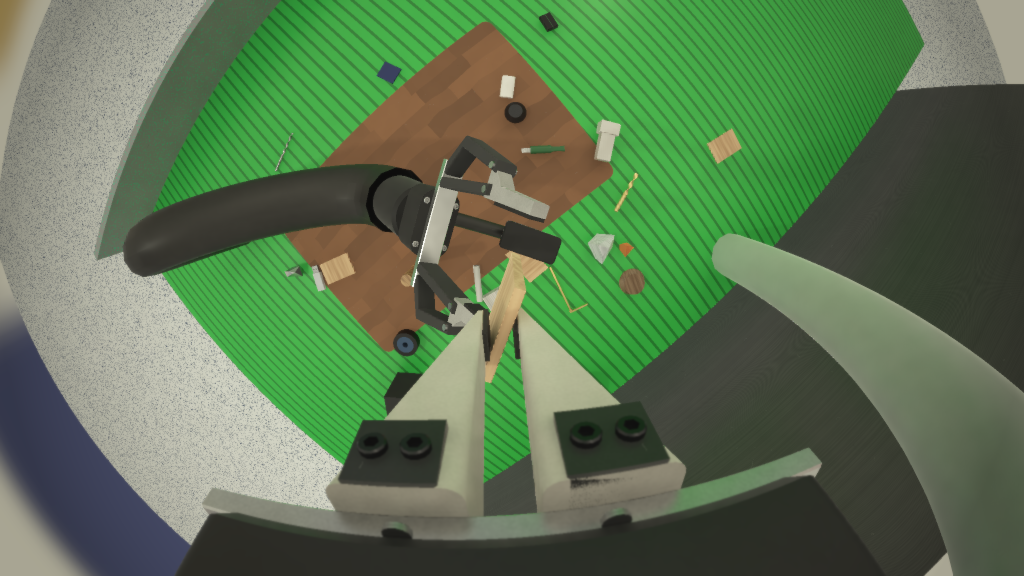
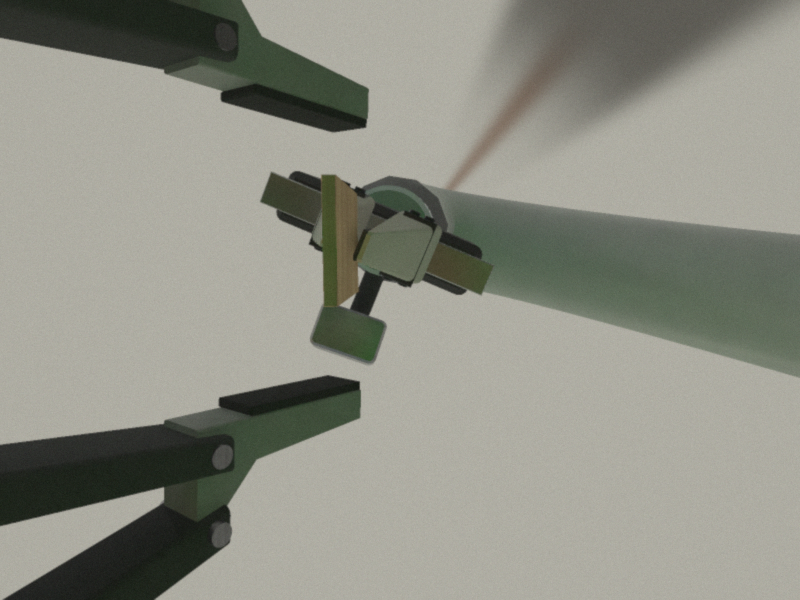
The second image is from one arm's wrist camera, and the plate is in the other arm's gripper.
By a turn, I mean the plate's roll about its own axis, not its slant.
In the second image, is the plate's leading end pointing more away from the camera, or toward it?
toward
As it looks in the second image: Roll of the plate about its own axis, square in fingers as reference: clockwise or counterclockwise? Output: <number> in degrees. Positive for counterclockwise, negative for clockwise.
23.2
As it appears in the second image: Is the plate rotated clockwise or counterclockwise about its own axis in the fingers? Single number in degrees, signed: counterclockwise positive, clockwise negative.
23.2
